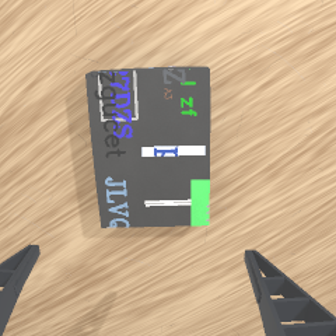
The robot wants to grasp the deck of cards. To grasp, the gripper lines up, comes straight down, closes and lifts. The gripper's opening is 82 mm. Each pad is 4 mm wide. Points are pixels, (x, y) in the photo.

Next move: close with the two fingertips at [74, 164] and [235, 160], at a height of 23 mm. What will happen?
The fingers miss it, and close on air.
